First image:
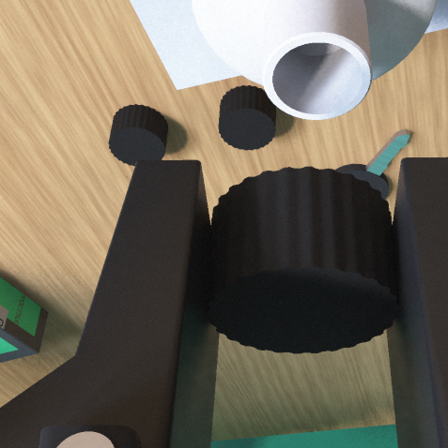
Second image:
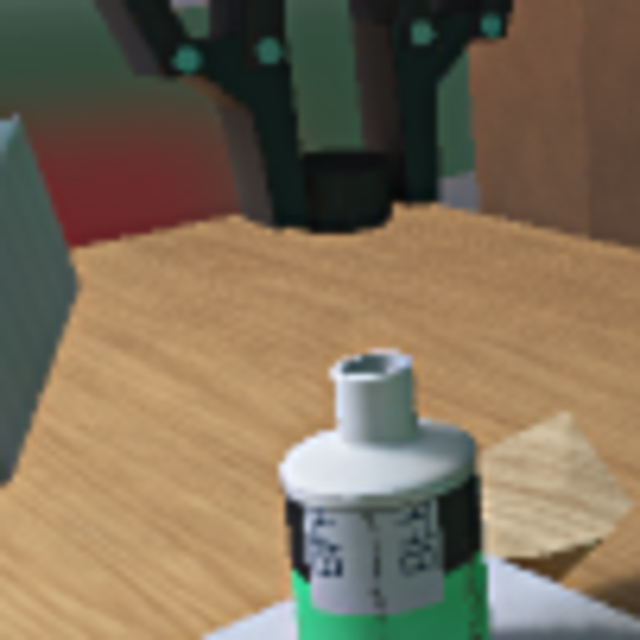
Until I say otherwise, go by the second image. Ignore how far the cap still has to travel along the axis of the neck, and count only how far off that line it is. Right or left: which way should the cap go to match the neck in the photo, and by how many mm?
Right, 3.9 mm
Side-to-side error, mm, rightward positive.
-3.9 mm
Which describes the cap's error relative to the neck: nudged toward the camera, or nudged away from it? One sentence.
It's nudged away from the camera.
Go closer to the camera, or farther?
Closer.
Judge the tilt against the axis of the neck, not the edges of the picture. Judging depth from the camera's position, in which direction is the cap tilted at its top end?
Toward the camera's position
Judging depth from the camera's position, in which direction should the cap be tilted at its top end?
Away from the camera's position
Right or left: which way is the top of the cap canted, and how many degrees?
Right, 2 degrees
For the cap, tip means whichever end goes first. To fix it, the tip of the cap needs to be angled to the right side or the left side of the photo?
It needs to be angled to the right side.
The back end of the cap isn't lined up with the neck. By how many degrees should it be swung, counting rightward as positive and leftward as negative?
-2°
